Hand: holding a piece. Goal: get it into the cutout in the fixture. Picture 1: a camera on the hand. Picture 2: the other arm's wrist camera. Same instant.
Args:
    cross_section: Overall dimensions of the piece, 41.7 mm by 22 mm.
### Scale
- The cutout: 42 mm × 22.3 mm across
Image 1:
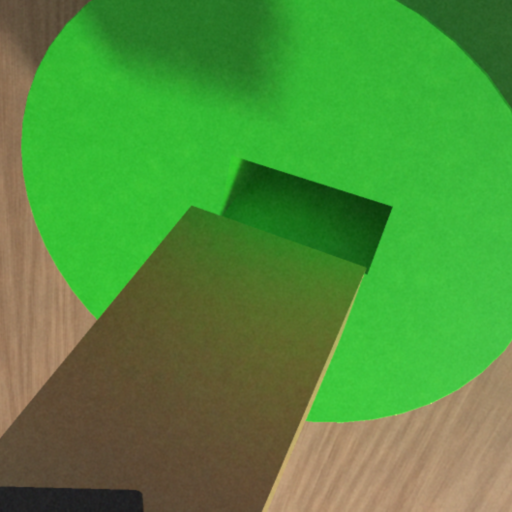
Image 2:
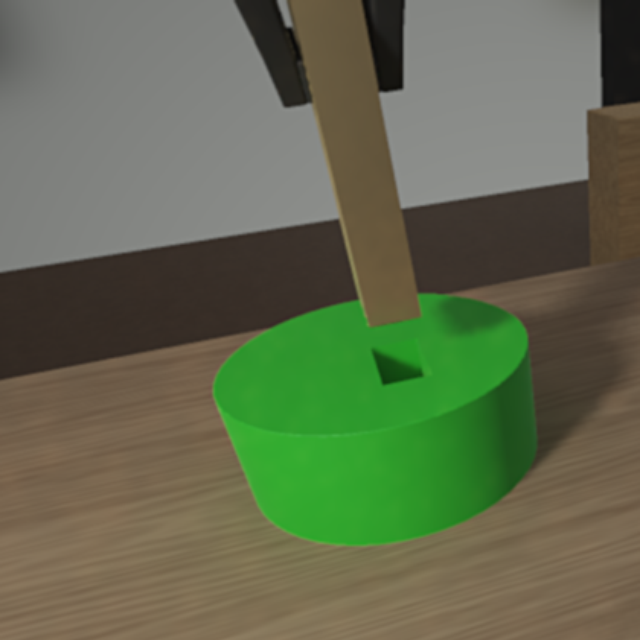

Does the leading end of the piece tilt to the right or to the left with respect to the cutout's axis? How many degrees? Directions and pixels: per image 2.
right, 0.3 degrees

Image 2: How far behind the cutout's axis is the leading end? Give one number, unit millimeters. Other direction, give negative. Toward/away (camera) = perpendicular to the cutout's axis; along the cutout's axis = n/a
+0.1

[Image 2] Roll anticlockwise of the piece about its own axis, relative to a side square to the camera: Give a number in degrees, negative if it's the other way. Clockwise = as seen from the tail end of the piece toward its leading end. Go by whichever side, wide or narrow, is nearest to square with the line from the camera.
+3.9

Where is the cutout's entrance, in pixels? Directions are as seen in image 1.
[298, 214]

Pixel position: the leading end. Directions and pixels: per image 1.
[266, 268]

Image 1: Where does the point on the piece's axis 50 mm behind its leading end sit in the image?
[180, 411]

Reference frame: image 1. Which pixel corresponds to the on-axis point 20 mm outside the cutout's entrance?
[275, 255]

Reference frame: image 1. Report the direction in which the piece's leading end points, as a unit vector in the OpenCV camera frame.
[0.51, -0.51, 0.69]

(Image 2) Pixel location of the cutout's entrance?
[400, 360]

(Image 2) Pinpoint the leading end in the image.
[388, 307]

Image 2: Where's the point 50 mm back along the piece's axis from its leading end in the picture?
[362, 188]

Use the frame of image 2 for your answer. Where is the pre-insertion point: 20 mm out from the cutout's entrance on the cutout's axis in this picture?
[391, 320]

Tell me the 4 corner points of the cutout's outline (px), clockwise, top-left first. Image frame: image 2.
[370, 347], [415, 338], [432, 374], [382, 385]

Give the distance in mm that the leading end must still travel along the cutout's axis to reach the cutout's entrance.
26.3 mm

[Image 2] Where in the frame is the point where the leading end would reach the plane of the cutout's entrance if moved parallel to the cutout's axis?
[400, 360]

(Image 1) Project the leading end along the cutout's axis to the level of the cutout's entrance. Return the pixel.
[298, 214]

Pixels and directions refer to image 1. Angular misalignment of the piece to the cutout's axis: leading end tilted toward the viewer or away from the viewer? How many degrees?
toward, 0.3 degrees
